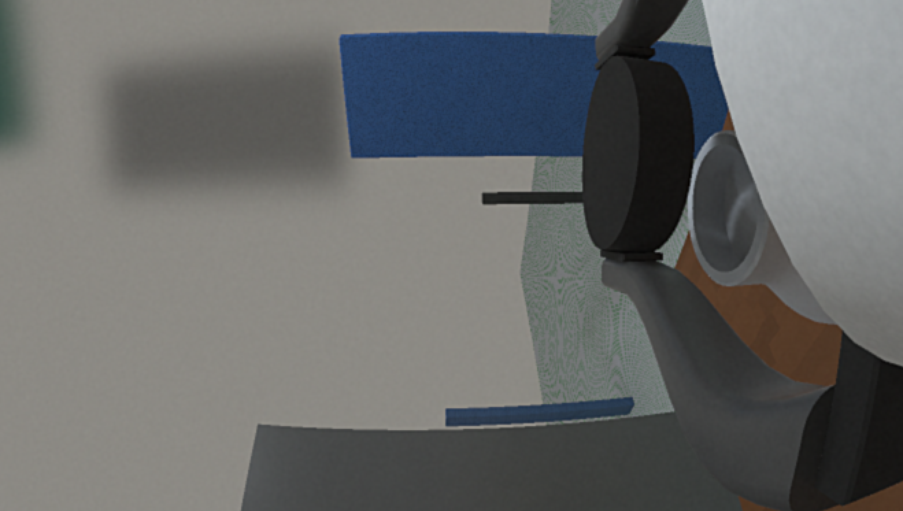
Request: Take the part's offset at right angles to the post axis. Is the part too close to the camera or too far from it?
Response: Too close

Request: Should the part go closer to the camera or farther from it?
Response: Farther

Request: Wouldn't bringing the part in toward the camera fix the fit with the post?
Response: No

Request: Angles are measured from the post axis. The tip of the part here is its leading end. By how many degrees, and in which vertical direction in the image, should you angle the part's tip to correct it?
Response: 4.4° up

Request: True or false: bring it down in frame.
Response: True

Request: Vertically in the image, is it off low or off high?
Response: High

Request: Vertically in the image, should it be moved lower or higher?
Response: Lower

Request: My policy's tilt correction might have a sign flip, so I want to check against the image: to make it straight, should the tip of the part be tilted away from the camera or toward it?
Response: The tip should be tilted away from the camera.
